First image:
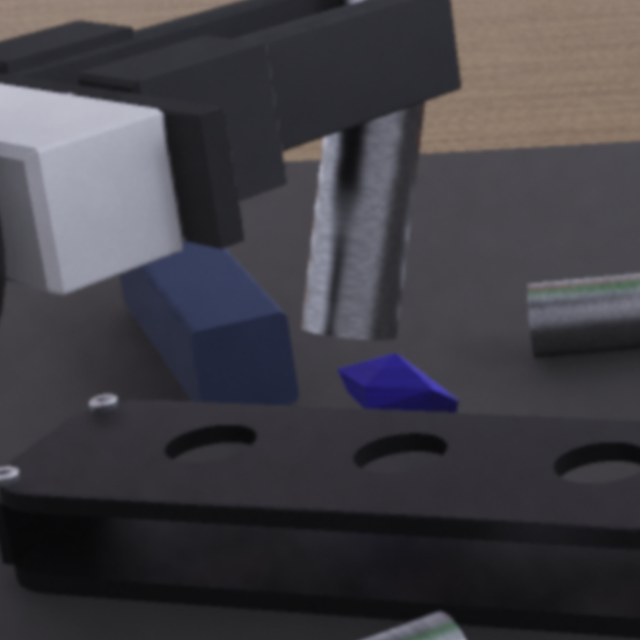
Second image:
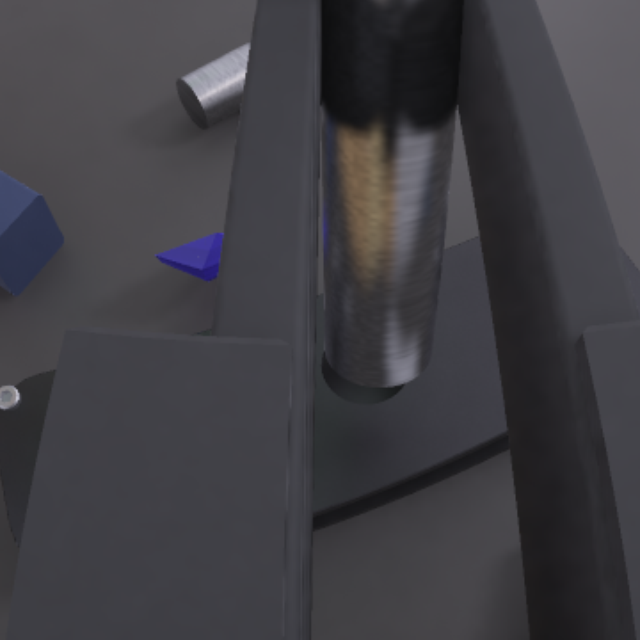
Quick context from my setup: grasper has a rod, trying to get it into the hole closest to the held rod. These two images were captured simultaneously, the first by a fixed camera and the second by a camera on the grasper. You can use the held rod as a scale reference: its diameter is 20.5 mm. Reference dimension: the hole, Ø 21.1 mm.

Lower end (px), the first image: (349, 332)
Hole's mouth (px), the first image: (400, 452)
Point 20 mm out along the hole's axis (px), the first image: (388, 368)
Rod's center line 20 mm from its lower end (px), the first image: (360, 239)
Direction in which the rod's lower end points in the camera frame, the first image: [-0.13, 0.99, 0.04]
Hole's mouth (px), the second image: (365, 364)
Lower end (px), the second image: (378, 348)
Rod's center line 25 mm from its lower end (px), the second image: (383, 246)
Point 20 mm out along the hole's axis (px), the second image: (369, 328)
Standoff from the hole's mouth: 32 mm
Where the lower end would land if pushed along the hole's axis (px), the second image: (371, 404)
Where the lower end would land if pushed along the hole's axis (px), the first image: (369, 470)

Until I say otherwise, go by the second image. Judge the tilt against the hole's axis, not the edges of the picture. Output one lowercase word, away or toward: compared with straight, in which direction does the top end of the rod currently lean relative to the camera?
away

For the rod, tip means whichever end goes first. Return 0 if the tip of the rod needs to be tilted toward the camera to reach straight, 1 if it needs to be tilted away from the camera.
1

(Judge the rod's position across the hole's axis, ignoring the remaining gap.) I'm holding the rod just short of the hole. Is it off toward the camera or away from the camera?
It's off toward the camera.

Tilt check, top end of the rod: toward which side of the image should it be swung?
Right

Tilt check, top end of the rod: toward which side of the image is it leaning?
Left

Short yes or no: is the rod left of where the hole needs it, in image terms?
No
